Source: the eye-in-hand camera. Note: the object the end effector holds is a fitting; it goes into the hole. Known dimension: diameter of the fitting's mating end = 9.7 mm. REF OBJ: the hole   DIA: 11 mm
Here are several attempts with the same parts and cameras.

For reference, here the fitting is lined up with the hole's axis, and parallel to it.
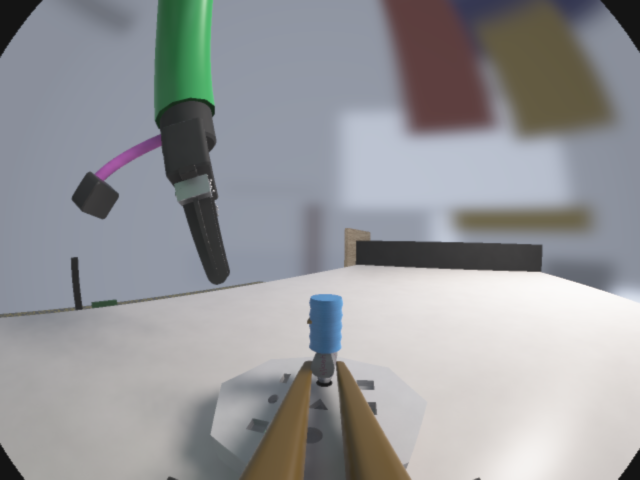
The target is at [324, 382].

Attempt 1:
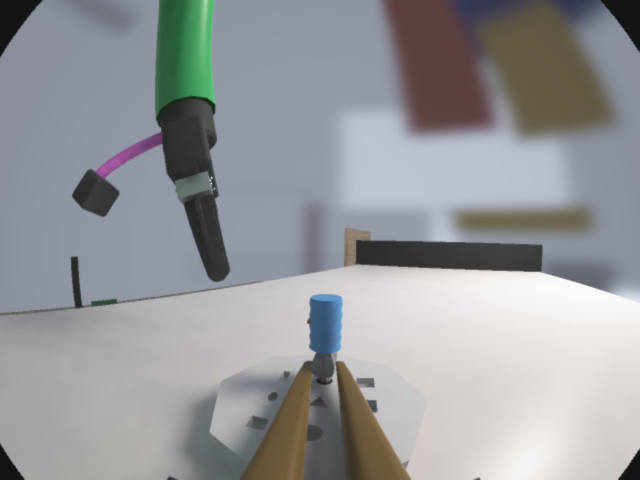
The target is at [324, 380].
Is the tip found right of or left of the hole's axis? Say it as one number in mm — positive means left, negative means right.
0.0
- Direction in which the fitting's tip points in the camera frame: [-0.02, 1.00, 0.03]

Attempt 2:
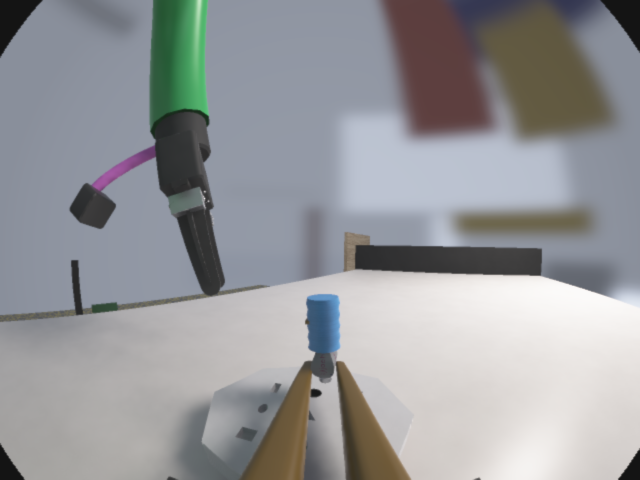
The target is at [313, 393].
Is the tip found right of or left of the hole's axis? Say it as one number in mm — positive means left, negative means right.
-8.3
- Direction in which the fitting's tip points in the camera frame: [0.03, 1.00, 0.01]

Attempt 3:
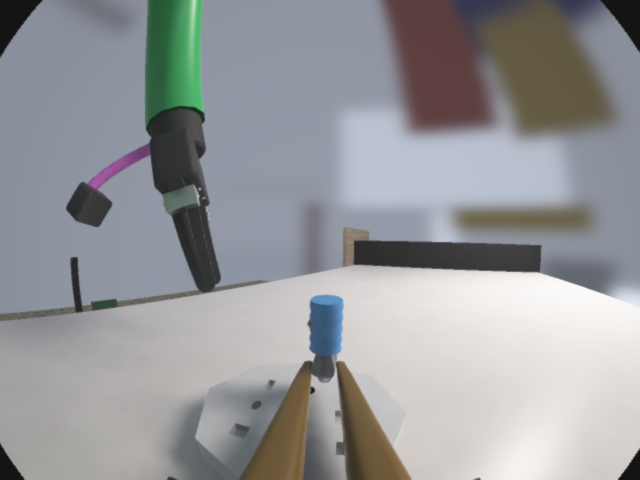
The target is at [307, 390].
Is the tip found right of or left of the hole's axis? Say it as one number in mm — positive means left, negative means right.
-12.5
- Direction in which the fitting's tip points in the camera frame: [-0.02, 0.99, 0.11]

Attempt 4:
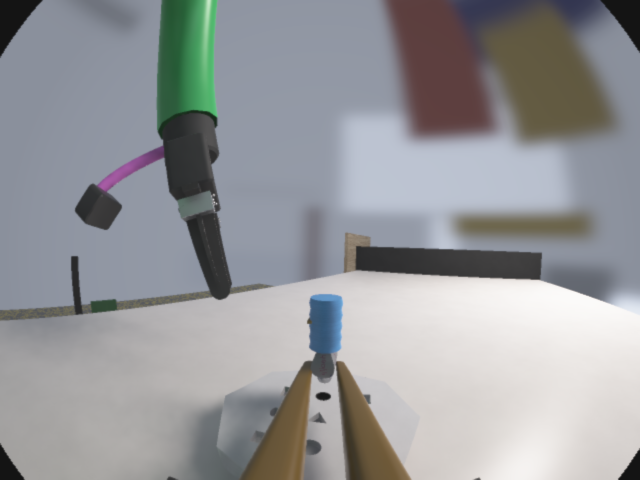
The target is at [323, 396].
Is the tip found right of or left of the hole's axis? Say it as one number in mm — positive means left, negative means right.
-0.3
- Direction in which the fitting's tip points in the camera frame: [-0.02, 1.00, 0.03]

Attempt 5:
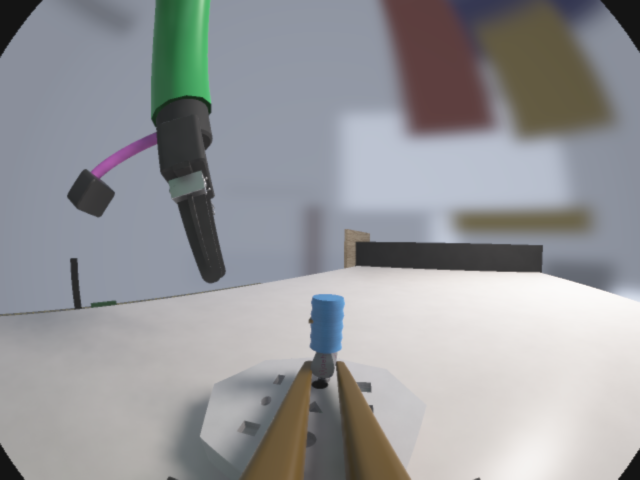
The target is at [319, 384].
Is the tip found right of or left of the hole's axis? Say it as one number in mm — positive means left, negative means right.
-2.8
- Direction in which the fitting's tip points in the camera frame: [-0.04, 1.00, 0.02]

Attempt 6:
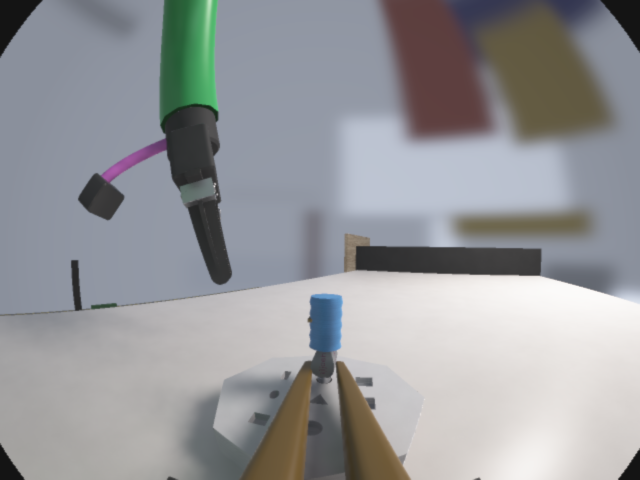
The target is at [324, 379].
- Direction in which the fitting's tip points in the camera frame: [-0.02, 1.00, -0.03]

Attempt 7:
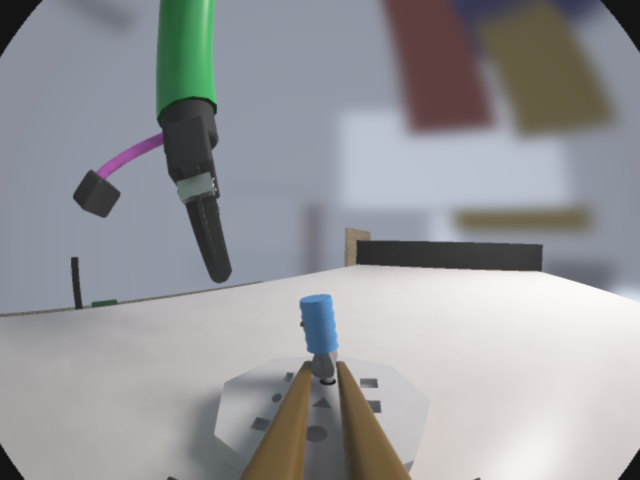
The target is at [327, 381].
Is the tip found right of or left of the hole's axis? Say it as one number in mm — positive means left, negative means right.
0.0
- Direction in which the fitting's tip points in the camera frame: [0.14, 0.99, 0.03]
